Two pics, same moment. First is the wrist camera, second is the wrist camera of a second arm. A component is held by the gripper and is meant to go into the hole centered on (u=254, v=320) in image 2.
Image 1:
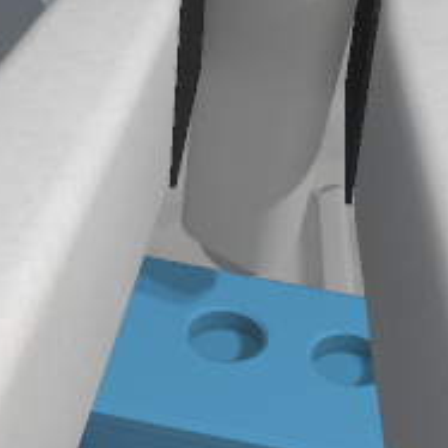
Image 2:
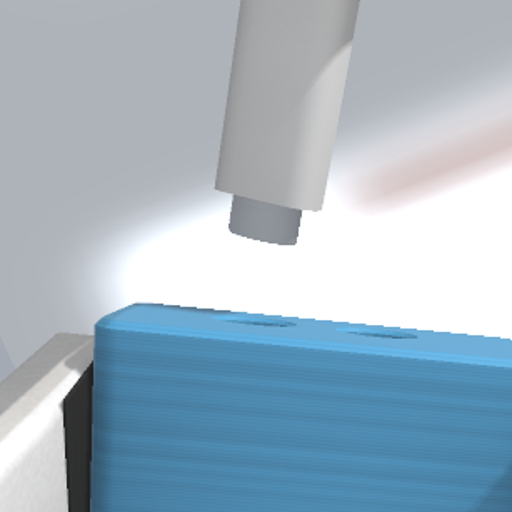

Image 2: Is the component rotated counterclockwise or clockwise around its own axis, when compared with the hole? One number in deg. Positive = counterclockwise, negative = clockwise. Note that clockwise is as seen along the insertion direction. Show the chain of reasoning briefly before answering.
Across its tip, its midline runs from [231, 230] to [293, 246]
Matched to the hole, that would run from [228, 231] to [295, 245]
So it's rolled about 17° clockwise
So: -17
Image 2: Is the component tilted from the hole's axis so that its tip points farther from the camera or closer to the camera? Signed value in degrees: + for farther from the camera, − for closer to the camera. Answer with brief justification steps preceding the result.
If it were straight, the component would be seen about 88° from end-on
It's seen about 83° from end-on
Its back end leans 88 - 83 = 5° closer to the camera, so its tip points farther from the camera
So: 5
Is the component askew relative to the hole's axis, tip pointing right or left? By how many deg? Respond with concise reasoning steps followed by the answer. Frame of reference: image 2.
Tip at [262, 238]
30 mm back along its center line: [294, 35]
If it were straight, that would be at [276, 34]
The difference has a component of 18.0 px right
At about 6.75 px/mm, that's 18.0 / 6.75 = 2.7 mm
Its back end leans asin(2.7 / 30) = 5° that way, so its tip points left
So: 5° left
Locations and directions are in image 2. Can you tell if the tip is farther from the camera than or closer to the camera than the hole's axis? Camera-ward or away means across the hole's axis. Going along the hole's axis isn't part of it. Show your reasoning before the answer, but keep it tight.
Image 2: tip at [262, 238], hole at [254, 320]
Image 1: tip at [235, 249], hole at [225, 333]
Let g be the gap along the axis, d the offset away from image 2's camera, and s the offset to the right in image 2
s ≈ 0.3 mm
In image 2 it looks 13.1 mm out along the axis: 0.99 g + 0.12 d = 13.1
In image 1 it looks 12.1 mm out along the axis: 0.52 g + 0.84 d - 0.12 s = 12.1
Solving: g = 12.4 mm, d = 6.8 mm
So: Farther
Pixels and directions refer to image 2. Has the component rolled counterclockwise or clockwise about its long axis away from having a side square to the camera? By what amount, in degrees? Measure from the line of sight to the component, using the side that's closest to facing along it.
21° clockwise
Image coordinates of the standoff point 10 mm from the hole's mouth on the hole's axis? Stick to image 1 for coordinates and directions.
[226, 296]
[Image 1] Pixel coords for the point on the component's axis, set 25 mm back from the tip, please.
[251, 156]
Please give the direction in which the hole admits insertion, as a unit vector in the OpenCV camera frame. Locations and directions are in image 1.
[-0.08, 0.69, 0.72]
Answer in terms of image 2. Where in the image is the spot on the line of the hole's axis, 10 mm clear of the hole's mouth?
[259, 255]
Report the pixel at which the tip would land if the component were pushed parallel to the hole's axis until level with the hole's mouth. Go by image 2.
[256, 315]
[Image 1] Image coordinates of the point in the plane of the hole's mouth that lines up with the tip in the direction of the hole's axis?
[234, 296]
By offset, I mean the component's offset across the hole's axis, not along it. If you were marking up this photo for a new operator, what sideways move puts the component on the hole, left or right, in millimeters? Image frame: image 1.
Left, 1.2 mm
